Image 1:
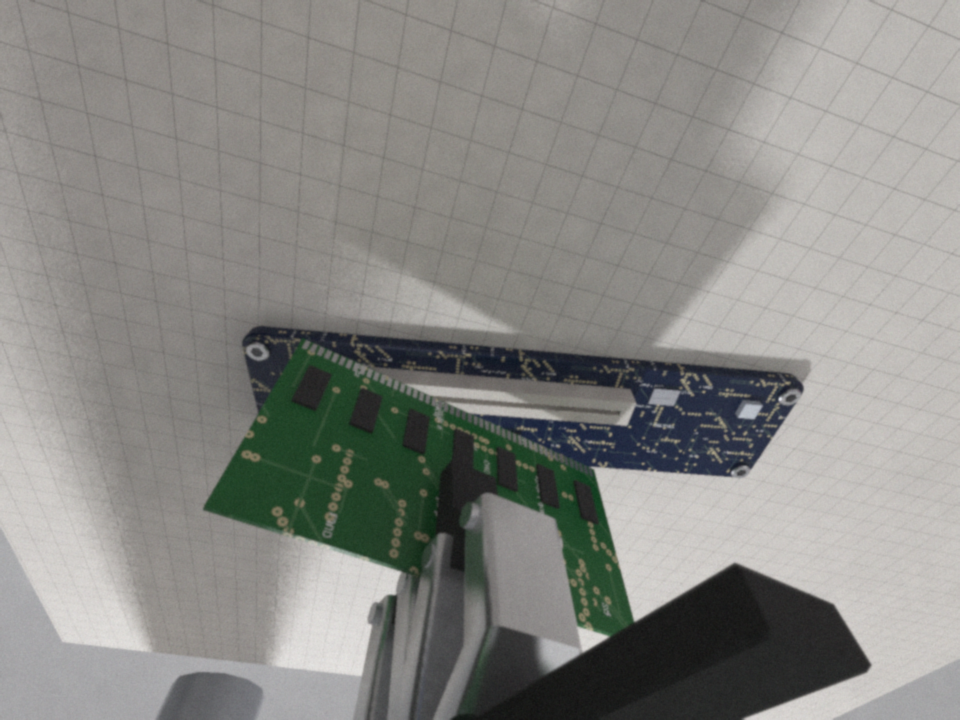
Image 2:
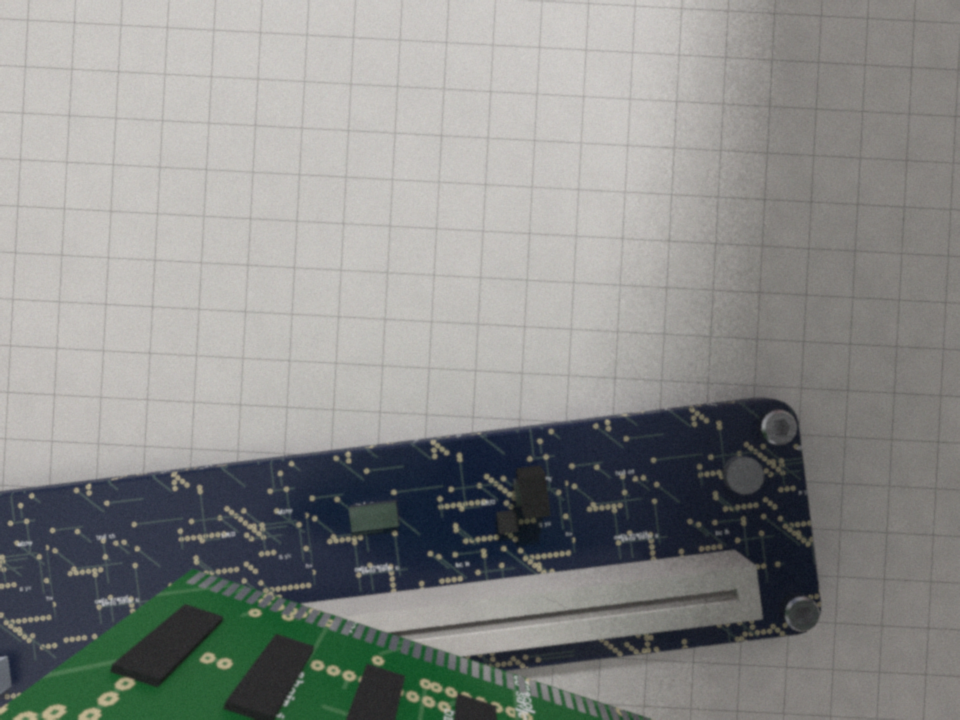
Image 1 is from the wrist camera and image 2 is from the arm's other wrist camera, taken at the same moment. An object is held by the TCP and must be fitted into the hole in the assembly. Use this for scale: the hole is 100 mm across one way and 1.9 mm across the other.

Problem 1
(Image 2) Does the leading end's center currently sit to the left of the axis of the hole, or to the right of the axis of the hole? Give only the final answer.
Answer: Right

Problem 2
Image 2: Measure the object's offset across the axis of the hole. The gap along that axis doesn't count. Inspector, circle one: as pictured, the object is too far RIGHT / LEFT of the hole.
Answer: Right

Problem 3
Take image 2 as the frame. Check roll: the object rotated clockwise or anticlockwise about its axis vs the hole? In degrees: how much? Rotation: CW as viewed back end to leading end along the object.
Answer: Clockwise, 25 deg

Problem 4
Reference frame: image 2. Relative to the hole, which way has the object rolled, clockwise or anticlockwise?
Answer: Clockwise

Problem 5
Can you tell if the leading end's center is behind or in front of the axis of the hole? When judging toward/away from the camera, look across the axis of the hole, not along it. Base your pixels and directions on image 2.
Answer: Behind

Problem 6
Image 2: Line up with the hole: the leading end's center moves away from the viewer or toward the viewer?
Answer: Toward
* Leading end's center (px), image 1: (463, 412)
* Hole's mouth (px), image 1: (465, 401)
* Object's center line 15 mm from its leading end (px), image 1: (461, 449)
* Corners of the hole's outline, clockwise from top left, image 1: (311, 386), (613, 410), (611, 415), (312, 390)
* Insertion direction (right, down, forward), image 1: [0.00, -0.58, 0.81]
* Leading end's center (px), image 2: (473, 664)
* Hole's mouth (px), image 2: (469, 628)
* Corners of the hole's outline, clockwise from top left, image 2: (212, 654), (724, 591), (726, 601), (213, 665)
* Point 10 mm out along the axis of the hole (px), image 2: (467, 664)
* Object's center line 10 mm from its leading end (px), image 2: (472, 710)
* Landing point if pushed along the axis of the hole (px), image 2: (473, 637)
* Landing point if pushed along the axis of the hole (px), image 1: (463, 396)
